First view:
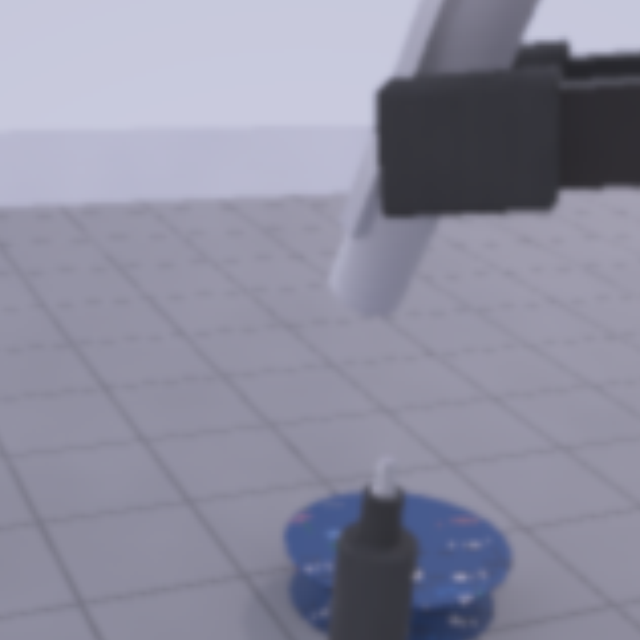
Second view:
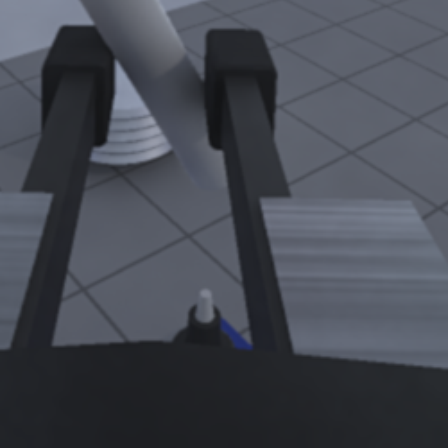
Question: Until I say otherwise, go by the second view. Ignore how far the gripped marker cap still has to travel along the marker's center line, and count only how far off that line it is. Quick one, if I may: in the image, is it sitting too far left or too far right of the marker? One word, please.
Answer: right
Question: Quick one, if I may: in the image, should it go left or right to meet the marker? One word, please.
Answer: left
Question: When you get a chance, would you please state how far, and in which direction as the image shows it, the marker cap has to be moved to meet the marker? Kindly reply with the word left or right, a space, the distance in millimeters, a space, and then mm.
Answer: left 0.8 mm
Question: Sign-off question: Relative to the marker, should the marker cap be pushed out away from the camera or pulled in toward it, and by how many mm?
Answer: In toward the camera, 5.4 mm
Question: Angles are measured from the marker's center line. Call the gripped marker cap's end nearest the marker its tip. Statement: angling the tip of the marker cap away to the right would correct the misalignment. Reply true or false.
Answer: false
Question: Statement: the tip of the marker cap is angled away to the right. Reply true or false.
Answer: true
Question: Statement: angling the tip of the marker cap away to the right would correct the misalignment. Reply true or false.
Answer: false
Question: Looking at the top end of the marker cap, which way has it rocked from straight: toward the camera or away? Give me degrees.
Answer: Toward the camera, 20°
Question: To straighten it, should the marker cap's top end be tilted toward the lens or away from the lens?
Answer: Away from the lens, 20 degrees.
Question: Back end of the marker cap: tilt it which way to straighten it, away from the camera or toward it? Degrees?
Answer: Away from the camera, 20°
